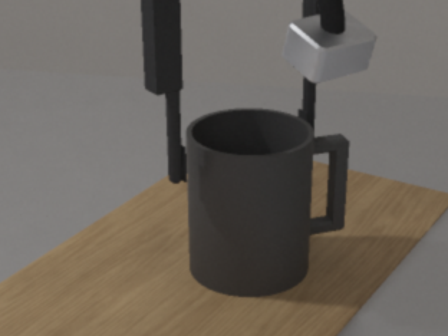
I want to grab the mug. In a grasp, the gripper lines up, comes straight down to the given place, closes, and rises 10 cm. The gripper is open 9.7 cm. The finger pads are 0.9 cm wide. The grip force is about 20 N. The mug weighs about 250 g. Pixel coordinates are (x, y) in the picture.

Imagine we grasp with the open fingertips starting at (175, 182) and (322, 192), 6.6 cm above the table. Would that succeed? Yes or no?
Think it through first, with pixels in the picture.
Way in: clear.
The fingers overlap it by 3.5 cm from their tips.
Width at the pads: 8.0 cm
Once gripped, the pads press on it about 10° from head-on.
Weight: about 250 g
Center of mass: (257, 209), 1.6 cm horizontally from the middle of where it's gripped
The pads can hold that.
Answer: Yes
